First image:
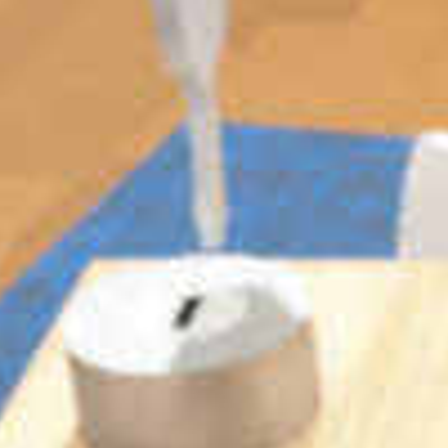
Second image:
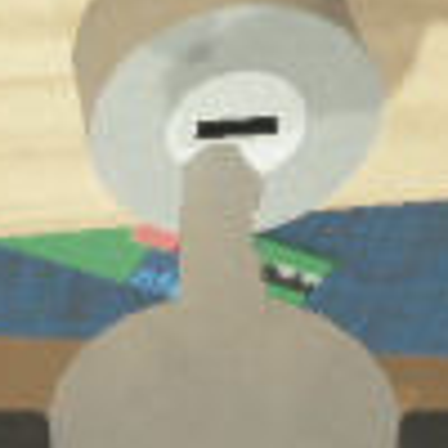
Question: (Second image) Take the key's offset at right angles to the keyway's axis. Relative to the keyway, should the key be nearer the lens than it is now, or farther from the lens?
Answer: Farther

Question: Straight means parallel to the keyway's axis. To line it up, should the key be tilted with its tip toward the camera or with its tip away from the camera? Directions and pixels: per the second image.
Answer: Tilt it 3° with its tip toward the camera.

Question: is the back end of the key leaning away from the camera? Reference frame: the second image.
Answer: no

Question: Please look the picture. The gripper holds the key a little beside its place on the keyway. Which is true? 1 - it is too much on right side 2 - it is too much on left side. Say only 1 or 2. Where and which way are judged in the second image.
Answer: 2

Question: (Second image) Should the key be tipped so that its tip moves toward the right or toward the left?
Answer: Its tip should move toward the left.

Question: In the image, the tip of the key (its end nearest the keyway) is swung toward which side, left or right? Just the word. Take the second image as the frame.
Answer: right

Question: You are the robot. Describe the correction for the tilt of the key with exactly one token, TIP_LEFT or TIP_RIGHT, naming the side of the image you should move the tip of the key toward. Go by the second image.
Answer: TIP_LEFT
